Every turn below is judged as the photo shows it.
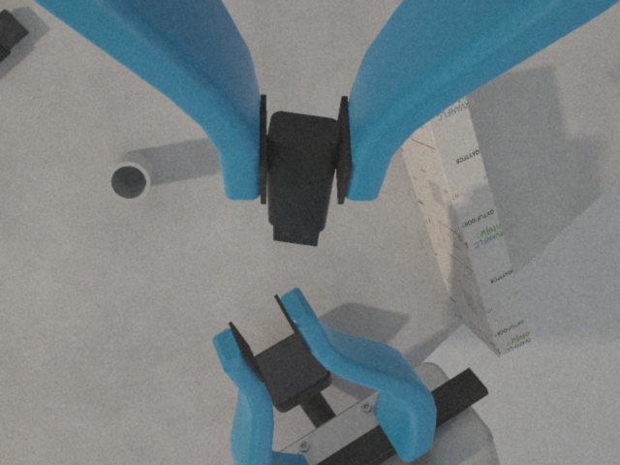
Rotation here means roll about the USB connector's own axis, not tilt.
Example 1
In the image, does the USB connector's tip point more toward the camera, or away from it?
away

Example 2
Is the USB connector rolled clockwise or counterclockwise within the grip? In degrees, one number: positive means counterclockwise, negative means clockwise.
-9
